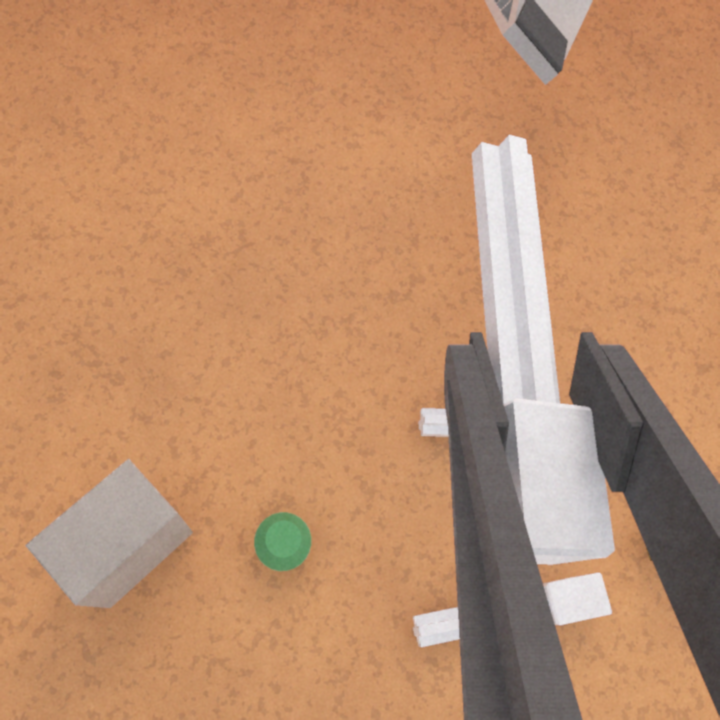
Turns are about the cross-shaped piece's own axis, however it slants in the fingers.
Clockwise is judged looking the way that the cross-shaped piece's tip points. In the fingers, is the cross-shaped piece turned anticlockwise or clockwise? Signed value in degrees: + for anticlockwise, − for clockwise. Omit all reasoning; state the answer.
-21
